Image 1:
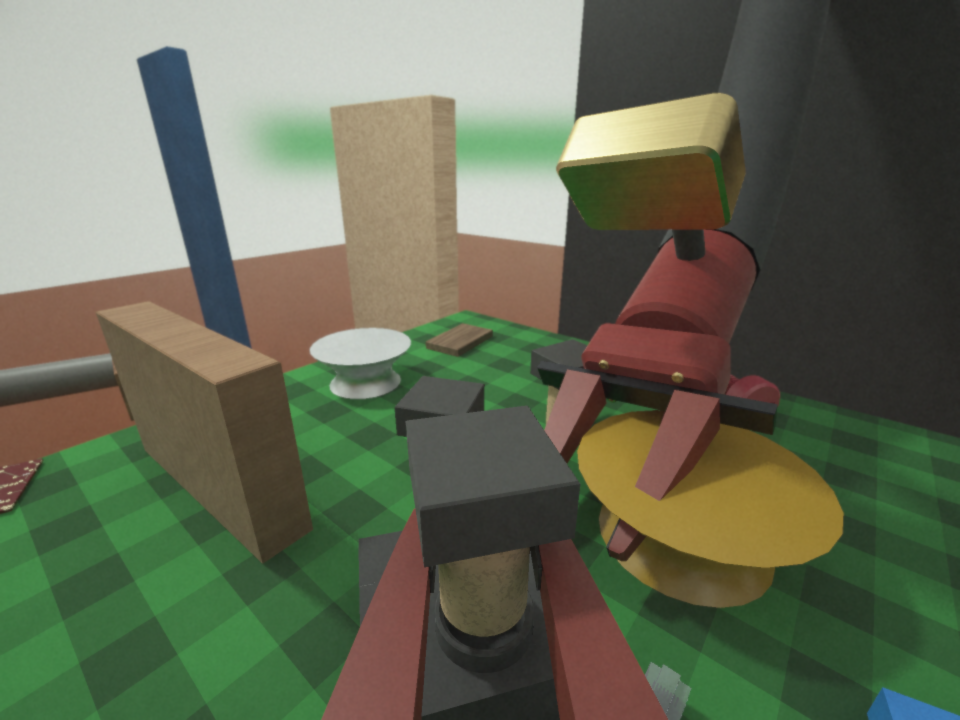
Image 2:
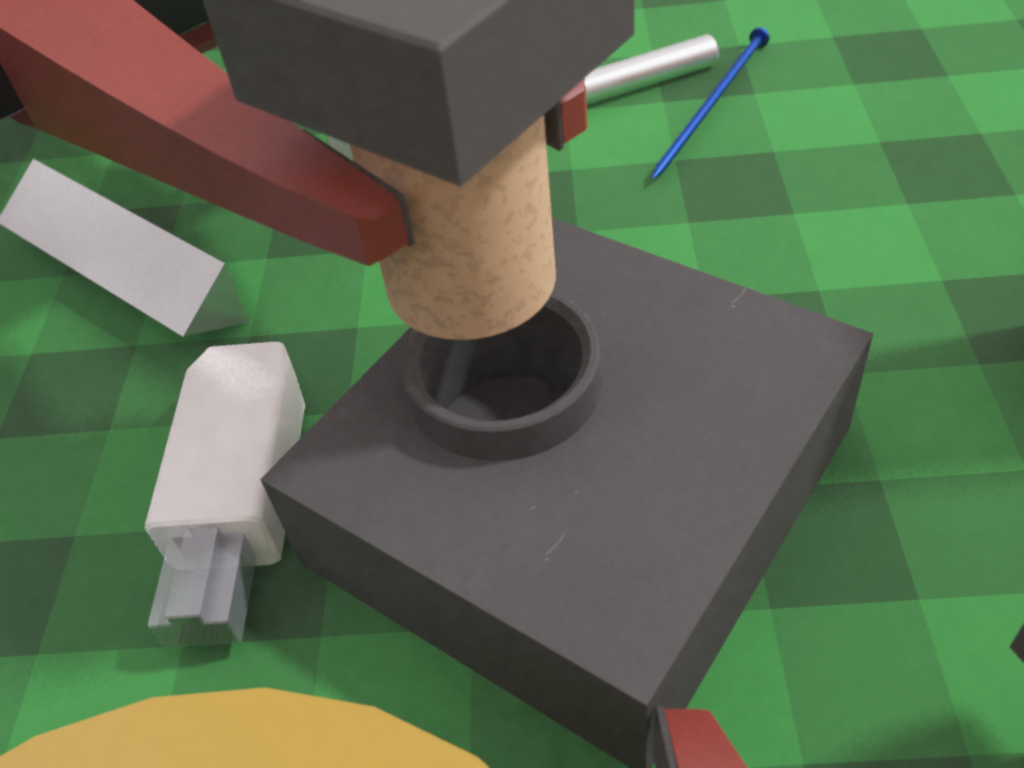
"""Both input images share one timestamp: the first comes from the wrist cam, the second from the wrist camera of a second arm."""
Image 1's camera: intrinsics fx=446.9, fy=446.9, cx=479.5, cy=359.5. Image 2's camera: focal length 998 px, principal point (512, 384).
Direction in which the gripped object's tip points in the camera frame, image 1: [0.00, 0.91, 0.41]
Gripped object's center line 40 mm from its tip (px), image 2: (428, 16)

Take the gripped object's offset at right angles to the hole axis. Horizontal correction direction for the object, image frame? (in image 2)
right
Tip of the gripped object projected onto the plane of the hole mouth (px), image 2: (480, 333)
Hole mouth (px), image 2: (499, 351)
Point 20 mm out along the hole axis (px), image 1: (485, 555)

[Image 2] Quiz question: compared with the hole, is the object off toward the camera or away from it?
Away from it

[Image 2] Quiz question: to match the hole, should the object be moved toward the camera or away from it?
Toward it
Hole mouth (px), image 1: (484, 606)
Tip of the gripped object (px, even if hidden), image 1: (483, 597)

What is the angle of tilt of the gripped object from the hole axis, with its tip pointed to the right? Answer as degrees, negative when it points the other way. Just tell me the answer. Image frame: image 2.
0
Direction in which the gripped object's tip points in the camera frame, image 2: [0.09, 0.66, 0.74]
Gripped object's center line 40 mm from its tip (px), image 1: (483, 479)
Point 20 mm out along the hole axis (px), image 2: (483, 245)
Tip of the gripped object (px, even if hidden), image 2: (471, 285)
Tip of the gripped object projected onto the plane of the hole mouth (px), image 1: (483, 621)

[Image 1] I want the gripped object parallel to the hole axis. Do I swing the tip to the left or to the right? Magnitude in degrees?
0 deg
